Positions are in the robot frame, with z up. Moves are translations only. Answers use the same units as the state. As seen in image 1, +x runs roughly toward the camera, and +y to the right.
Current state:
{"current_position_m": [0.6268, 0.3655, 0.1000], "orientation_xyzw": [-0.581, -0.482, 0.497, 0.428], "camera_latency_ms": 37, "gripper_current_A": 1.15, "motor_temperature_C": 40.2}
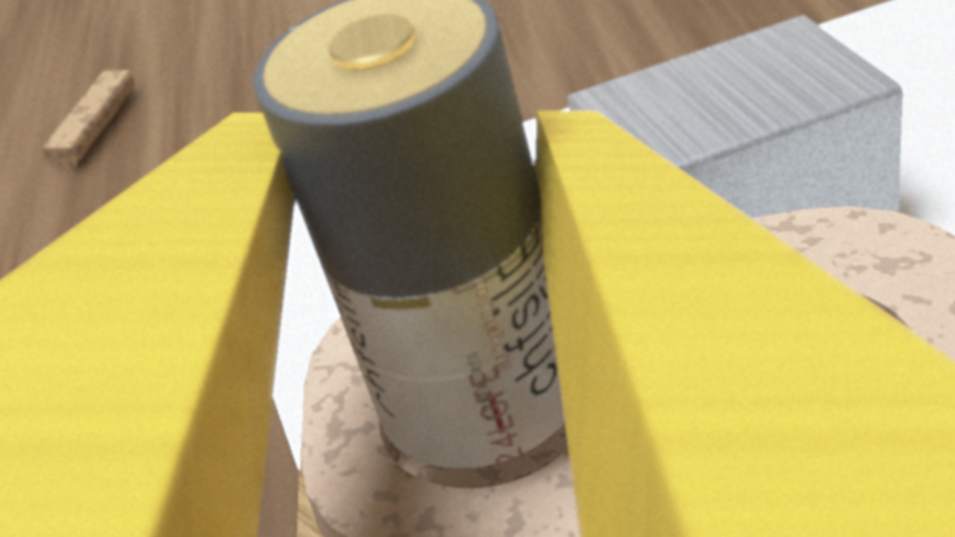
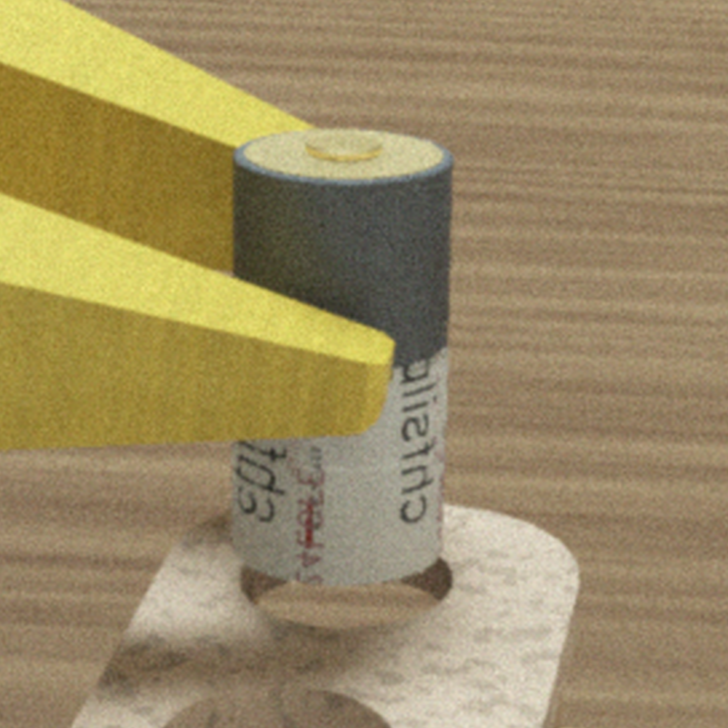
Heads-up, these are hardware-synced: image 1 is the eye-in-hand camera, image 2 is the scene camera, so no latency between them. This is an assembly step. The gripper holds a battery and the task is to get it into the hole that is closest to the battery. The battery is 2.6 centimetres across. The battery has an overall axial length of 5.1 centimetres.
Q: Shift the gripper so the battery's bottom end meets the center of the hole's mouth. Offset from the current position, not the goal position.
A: [-0.0011, -0.0003, -0.0042]
